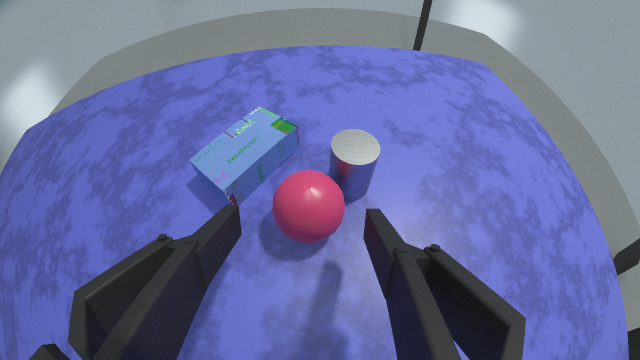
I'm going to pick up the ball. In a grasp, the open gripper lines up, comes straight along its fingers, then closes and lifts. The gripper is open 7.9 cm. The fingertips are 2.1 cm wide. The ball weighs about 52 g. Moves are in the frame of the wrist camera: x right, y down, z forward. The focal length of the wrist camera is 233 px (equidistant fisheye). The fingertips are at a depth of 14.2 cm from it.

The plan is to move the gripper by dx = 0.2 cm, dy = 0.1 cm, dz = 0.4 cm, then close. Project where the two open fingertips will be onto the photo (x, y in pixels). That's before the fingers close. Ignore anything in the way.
(244, 220) and (365, 224)

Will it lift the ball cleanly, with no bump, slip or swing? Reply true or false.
false
